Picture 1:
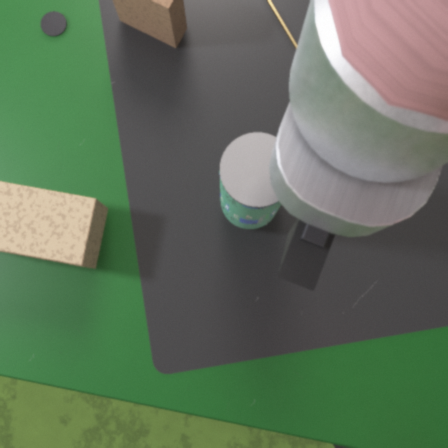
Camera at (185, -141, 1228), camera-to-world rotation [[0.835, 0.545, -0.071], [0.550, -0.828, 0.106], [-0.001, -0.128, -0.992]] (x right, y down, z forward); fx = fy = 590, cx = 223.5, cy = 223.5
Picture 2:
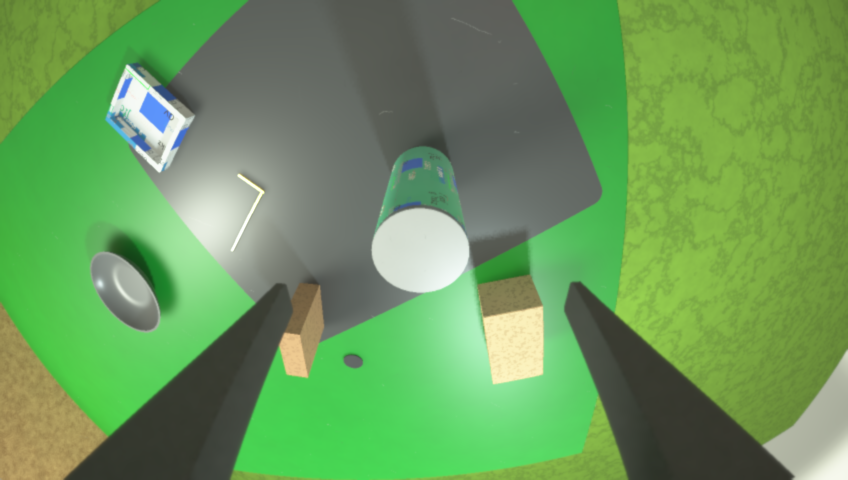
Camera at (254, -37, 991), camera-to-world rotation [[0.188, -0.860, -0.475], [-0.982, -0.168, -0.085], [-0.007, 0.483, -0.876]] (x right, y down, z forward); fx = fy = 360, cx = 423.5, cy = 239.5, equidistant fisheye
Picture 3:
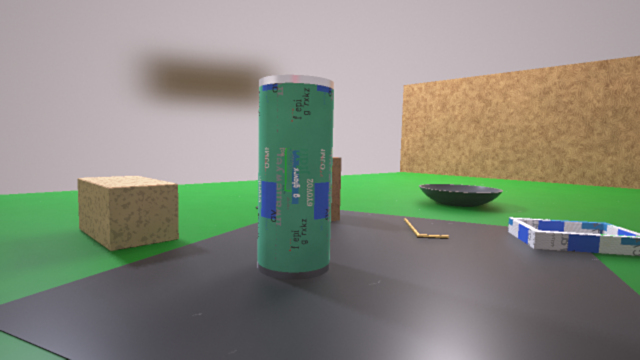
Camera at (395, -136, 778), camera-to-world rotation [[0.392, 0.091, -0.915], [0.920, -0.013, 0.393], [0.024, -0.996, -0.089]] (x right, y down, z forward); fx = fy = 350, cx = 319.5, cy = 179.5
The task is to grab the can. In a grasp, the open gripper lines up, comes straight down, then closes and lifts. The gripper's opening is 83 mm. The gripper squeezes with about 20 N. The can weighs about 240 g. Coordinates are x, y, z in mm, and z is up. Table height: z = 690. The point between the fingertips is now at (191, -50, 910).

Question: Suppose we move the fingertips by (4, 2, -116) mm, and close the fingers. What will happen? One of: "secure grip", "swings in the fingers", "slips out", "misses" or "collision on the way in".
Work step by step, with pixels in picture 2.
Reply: Open fingertips: (353, 165) and (497, 164)
Their height above the table: 104 mm
Way in: clear.
Between the pads: nothing. They close 9 mm to the side of it.
Answer: misses

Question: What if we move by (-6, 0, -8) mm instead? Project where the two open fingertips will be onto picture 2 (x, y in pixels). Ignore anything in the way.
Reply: (297, 296) and (553, 294)

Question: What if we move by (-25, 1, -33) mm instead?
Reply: (313, 293) and (516, 292)

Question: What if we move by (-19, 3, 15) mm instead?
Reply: (270, 371) and (546, 373)

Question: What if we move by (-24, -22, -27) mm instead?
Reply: (365, 311) and (570, 307)
